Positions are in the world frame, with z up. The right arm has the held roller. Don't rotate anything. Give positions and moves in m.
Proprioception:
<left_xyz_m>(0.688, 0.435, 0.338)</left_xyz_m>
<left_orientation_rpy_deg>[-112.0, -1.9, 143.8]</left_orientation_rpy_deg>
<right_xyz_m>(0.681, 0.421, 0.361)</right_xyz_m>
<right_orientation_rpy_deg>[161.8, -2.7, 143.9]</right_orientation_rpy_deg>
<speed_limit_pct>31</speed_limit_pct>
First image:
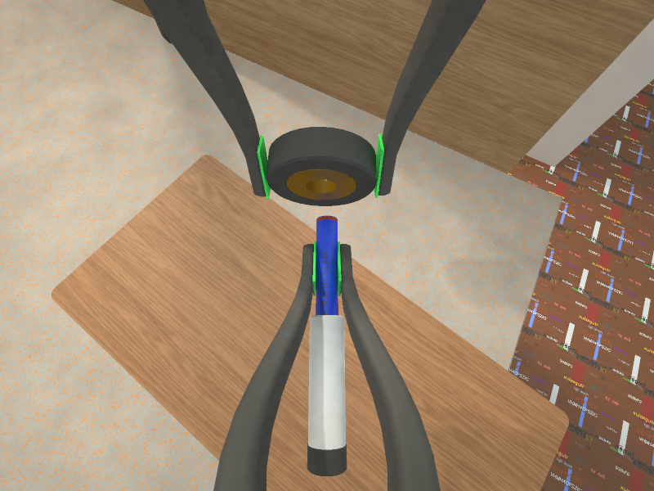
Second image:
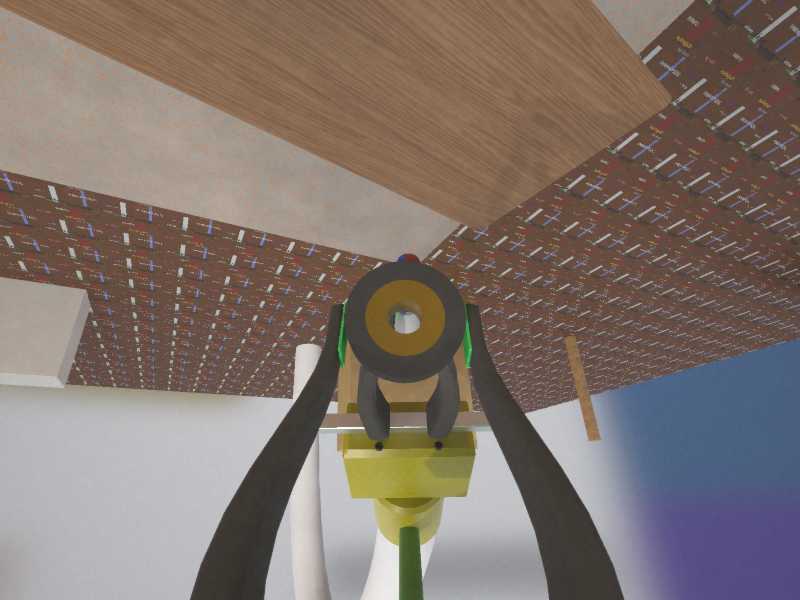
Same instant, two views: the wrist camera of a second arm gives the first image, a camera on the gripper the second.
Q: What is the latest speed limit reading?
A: 31%
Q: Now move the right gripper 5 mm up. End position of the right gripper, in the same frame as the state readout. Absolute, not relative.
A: (0.681, 0.421, 0.366)
